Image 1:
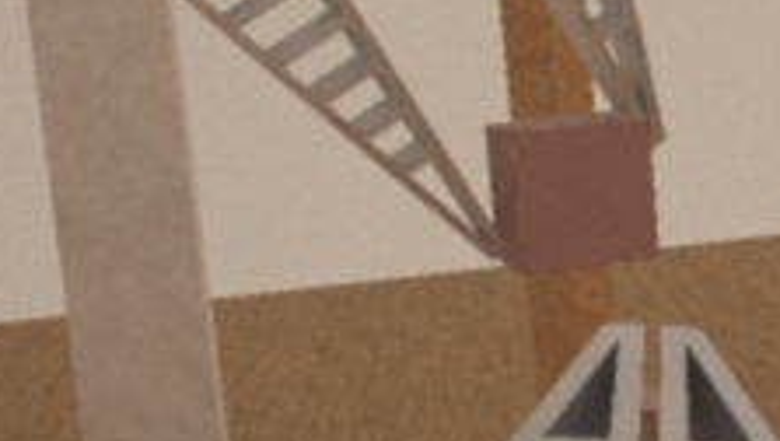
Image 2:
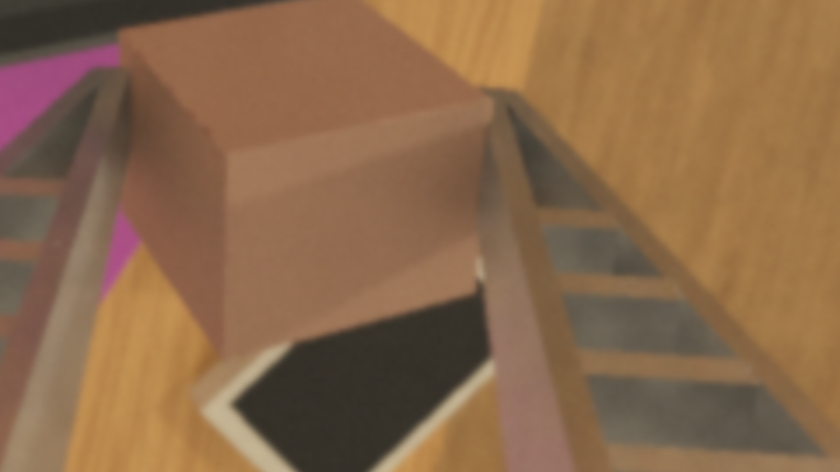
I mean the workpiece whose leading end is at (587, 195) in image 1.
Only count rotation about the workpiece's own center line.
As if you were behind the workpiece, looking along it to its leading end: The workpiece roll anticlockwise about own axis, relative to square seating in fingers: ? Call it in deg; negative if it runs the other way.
+27.9
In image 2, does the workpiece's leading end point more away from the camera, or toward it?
away
